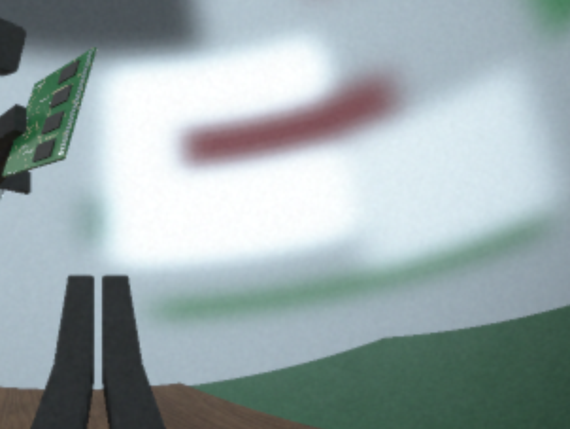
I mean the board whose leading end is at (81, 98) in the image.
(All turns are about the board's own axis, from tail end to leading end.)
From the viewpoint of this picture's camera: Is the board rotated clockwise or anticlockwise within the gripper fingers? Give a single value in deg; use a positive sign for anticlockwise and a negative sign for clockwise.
-13
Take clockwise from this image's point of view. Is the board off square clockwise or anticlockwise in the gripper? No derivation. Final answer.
Clockwise
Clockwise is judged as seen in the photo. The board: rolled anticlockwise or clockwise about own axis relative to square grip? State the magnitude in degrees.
Clockwise, 13°
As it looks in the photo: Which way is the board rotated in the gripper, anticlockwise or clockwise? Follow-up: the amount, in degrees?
Clockwise, 13°
